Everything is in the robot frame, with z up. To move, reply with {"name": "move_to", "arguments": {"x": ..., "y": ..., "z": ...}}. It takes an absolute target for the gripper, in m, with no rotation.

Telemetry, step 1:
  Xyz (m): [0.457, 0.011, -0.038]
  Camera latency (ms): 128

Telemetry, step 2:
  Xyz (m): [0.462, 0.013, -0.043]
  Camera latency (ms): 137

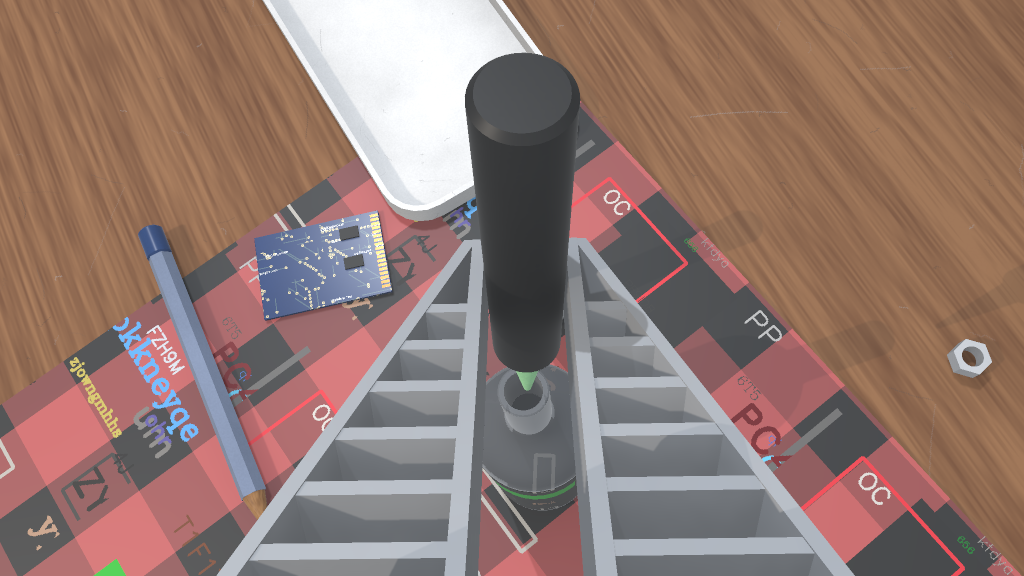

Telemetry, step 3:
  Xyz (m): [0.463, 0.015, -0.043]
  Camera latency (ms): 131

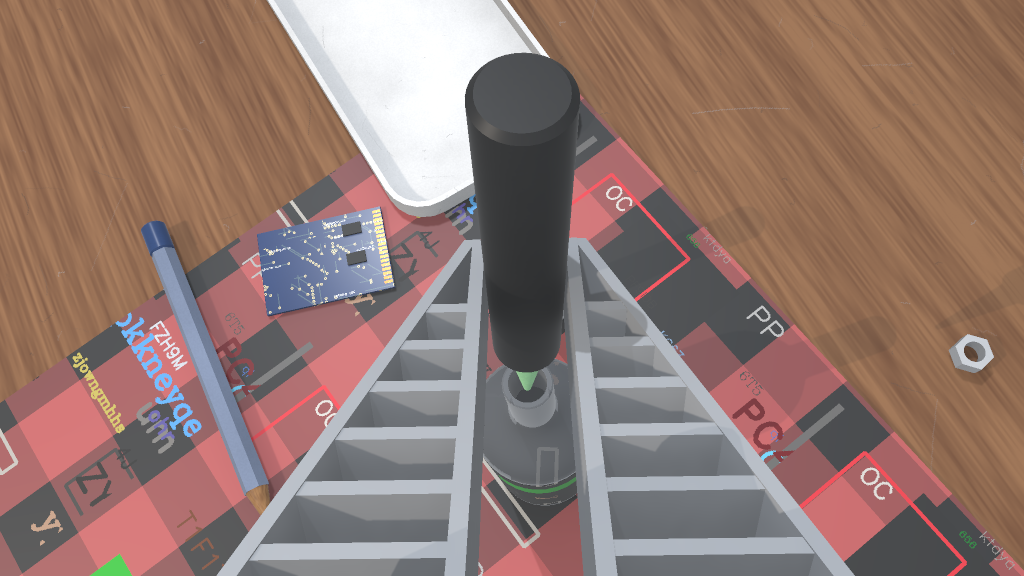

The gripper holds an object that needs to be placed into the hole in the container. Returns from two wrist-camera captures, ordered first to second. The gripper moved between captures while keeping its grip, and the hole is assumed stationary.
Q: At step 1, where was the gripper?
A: [0.457, 0.011, -0.038]
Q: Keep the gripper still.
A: {"name": "move_to", "arguments": {"x": 0.463, "y": 0.015, "z": -0.043}}
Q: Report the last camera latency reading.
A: 131 ms
